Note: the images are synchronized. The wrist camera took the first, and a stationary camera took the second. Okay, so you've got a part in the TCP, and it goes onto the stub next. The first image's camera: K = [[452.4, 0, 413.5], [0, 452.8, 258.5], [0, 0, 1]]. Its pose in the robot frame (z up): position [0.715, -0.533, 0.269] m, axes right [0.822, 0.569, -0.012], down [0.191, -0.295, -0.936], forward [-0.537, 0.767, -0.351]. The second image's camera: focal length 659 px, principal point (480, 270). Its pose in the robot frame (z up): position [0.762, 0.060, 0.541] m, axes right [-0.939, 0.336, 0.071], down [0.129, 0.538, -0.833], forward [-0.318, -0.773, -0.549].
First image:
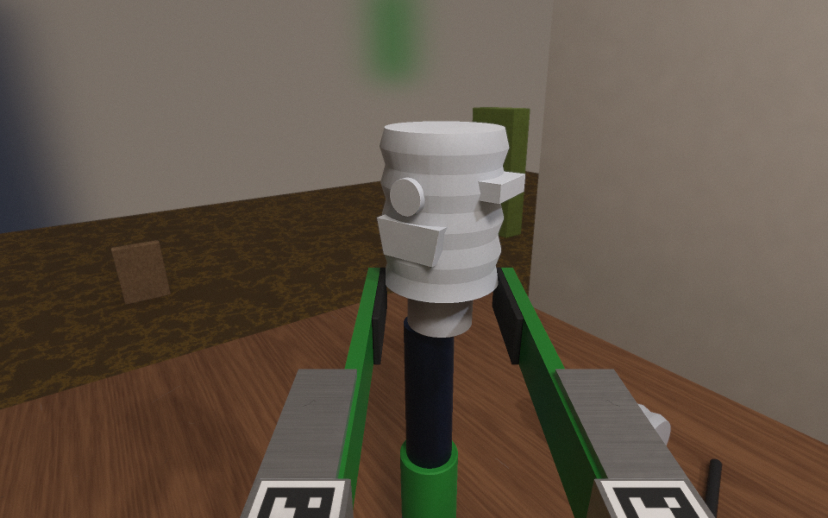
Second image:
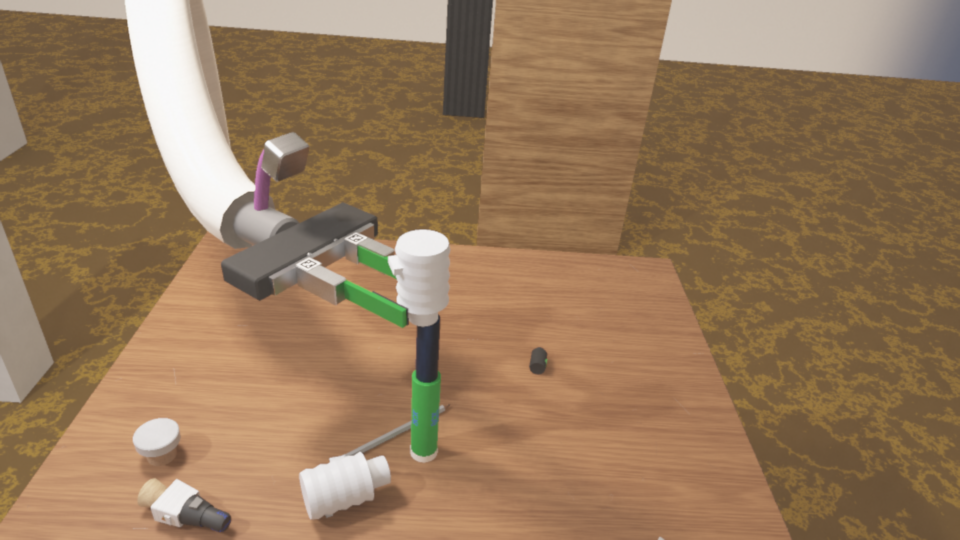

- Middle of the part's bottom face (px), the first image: (439, 321)
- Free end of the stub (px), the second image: (428, 318)
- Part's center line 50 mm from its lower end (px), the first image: (442, 203)

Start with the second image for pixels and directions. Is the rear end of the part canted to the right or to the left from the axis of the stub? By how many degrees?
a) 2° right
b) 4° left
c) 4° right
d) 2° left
d

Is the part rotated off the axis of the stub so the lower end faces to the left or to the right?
Right
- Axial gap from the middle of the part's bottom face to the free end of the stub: 0.0021 m
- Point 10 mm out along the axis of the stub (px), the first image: (428, 300)
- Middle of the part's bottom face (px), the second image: (423, 317)
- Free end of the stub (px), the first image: (428, 322)

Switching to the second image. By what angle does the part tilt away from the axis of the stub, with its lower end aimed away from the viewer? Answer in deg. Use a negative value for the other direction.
0

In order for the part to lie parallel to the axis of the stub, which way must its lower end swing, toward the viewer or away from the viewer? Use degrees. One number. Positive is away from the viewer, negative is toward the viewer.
0
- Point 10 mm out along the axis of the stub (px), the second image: (429, 309)
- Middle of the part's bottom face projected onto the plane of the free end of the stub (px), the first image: (439, 325)

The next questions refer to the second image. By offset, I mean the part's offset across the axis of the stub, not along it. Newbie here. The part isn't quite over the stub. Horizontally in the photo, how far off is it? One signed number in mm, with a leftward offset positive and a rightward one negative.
+4.9 mm

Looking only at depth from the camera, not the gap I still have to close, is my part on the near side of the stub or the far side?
It's on the near side.

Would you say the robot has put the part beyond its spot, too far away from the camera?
No
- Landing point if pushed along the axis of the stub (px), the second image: (423, 319)
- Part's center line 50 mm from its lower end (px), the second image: (423, 270)

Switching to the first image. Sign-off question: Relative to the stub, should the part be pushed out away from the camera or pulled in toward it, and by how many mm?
Out away from the camera, 2.6 mm

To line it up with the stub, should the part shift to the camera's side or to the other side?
the other side
